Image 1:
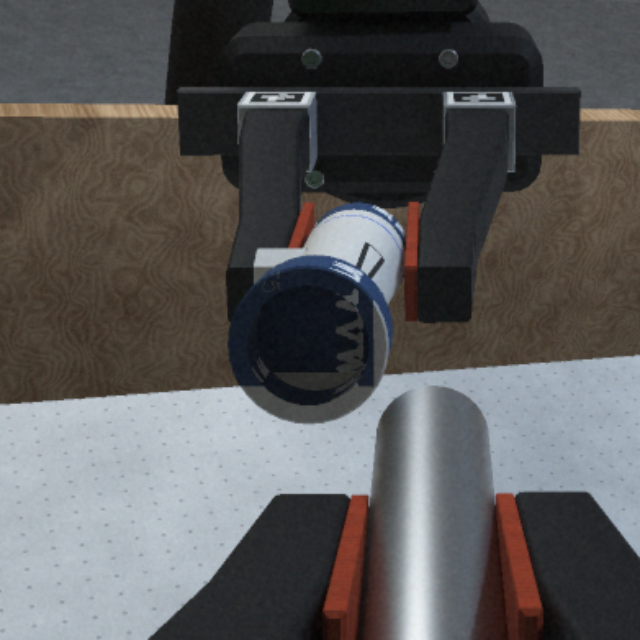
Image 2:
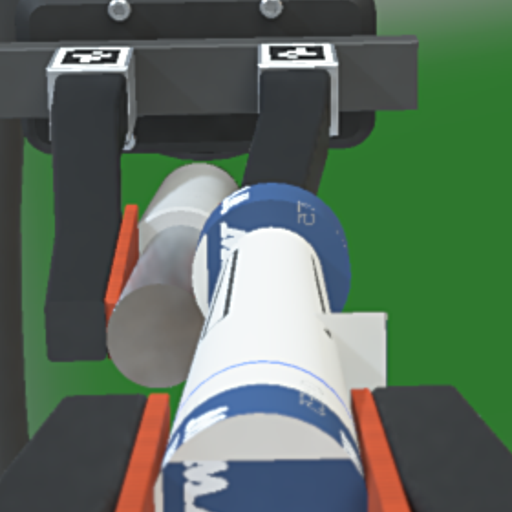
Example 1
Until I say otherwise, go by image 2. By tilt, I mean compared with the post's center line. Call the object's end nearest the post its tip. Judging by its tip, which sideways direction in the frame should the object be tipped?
Left
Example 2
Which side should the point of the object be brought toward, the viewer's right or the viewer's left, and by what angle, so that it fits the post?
The viewer's left, 1.6°
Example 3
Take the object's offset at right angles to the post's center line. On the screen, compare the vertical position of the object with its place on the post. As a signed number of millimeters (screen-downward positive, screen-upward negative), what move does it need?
+10.7 mm
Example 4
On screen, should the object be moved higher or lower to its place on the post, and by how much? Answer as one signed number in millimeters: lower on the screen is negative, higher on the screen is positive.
-10.7 mm
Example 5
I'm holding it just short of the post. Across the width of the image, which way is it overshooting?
To the right.
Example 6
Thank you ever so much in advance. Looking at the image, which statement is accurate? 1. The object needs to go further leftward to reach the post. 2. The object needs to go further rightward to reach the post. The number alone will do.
1
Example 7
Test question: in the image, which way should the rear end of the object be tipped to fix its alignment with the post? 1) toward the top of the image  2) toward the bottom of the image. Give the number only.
1
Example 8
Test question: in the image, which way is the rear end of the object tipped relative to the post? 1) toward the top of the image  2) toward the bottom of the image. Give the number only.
2
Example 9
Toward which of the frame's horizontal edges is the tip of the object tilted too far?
Toward the top edge
